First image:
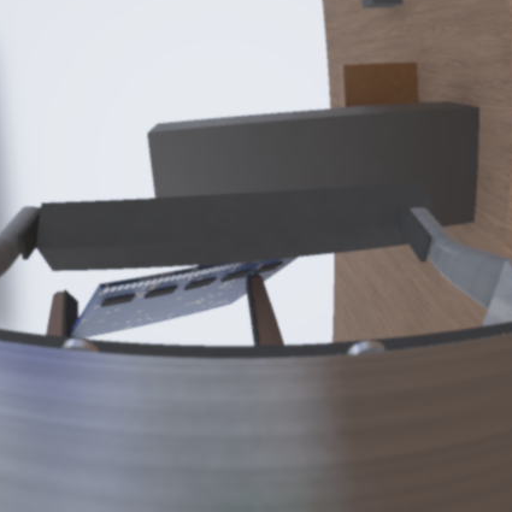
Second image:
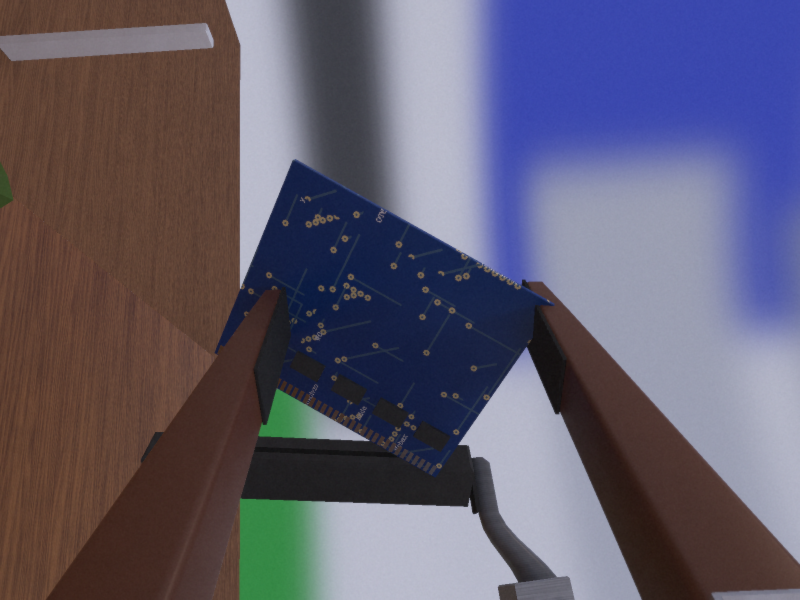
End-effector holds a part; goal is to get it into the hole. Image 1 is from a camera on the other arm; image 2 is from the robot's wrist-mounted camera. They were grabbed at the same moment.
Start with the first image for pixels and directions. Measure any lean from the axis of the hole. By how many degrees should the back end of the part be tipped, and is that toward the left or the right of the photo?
19°, toward the right.
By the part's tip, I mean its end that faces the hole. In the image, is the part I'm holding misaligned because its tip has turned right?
Yes
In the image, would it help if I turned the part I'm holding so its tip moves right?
No
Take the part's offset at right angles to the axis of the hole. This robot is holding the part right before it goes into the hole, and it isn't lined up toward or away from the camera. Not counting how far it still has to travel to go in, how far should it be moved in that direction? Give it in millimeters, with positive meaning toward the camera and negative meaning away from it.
-3.0 mm
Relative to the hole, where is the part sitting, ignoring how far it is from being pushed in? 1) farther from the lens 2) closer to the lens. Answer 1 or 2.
2
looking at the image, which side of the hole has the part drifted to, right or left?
left
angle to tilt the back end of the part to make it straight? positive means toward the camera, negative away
-10°
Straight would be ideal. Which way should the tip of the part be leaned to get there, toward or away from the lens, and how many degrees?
Toward the lens, 10°
